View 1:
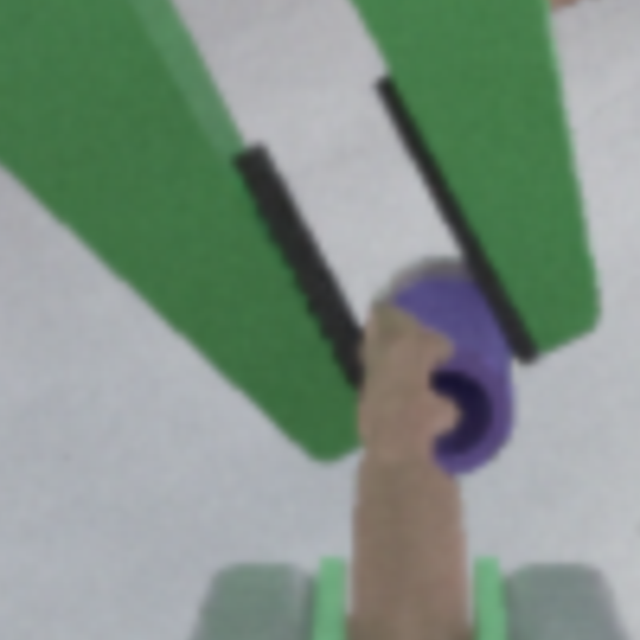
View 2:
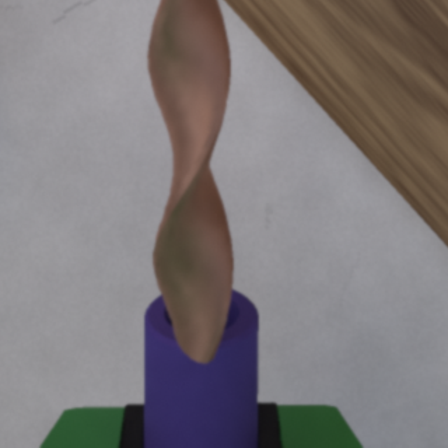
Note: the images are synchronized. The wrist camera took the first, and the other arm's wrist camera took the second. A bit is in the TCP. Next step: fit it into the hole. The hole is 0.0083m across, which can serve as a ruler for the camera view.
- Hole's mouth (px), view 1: [446, 413]
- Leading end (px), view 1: [407, 336]
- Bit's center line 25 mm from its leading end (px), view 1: [408, 418]
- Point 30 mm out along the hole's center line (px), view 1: [451, 536]
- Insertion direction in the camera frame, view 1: [0.00, -0.35, 0.94]
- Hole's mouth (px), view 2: [201, 311]
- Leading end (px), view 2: [194, 338]
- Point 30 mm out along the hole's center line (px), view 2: [203, 40]
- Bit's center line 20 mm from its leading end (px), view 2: [190, 139]
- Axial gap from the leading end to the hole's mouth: 2 mm
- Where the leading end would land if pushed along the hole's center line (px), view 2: [194, 361]
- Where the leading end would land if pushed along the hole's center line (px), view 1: [407, 328]

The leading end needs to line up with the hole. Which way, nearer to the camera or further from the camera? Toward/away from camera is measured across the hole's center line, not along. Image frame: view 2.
Further

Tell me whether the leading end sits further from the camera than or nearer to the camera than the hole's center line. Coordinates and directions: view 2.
Nearer

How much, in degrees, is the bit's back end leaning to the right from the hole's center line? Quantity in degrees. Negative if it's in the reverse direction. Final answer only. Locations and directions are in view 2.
-1

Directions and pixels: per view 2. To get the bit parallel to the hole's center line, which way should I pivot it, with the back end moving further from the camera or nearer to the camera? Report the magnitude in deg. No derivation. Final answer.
2° further

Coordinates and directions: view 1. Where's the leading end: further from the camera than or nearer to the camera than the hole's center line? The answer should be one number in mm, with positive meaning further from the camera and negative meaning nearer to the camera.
-8

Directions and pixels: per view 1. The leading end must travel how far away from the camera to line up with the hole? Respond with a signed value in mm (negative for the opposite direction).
8
